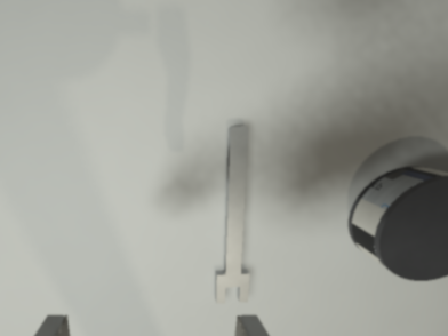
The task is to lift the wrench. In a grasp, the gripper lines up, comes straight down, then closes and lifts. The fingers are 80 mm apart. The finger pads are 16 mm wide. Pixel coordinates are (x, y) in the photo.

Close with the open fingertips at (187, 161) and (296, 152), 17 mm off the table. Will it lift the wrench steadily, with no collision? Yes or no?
No
